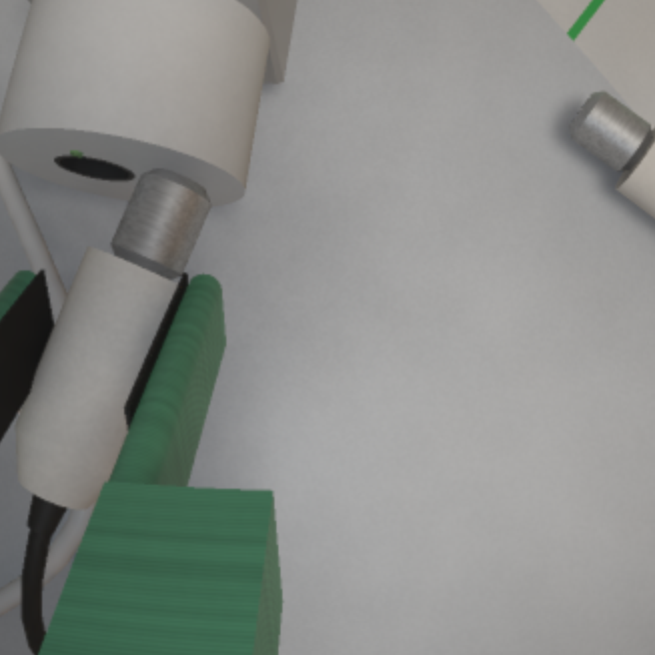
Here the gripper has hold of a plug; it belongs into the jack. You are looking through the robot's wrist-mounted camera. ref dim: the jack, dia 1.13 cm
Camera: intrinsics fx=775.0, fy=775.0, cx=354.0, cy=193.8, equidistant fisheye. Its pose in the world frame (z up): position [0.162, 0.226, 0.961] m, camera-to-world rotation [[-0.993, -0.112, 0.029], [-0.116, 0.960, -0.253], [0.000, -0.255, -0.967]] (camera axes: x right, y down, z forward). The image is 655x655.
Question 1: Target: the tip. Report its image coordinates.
[181, 179]

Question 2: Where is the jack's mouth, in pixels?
[94, 168]

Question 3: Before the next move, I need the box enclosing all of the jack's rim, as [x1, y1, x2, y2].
[59, 157, 129, 179]

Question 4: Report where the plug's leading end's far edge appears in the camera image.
[179, 183]

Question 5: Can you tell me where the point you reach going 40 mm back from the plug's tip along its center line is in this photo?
[72, 441]

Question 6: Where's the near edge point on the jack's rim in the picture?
[94, 159]

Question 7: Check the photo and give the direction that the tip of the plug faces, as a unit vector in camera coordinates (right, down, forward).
[0.36, -0.90, 0.24]

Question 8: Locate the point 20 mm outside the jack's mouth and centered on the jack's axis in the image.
[70, 295]

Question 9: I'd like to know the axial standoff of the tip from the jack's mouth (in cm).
0.21 cm

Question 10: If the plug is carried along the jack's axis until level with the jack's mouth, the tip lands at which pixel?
[183, 166]

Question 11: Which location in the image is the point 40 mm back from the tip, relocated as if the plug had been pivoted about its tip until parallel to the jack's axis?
[138, 463]

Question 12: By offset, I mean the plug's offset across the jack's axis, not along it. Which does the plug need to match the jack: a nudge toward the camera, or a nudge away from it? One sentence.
It needs a nudge away from the camera.

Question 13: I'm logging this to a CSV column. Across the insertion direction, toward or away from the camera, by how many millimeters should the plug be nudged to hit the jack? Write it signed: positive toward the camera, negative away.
-12.0

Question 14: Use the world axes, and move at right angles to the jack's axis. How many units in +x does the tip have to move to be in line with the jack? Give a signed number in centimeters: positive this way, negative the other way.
1.62

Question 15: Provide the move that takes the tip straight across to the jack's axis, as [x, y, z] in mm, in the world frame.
[16.2, 0.0, -7.3]

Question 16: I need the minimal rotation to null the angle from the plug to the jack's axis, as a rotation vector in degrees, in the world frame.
[0, 0, 14]

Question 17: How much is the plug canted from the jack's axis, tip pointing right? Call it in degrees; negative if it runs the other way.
14

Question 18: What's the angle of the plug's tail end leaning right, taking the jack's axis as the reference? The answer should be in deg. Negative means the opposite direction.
-14

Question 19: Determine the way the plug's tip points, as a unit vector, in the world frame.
[-0.25, -0.97, 0.00]
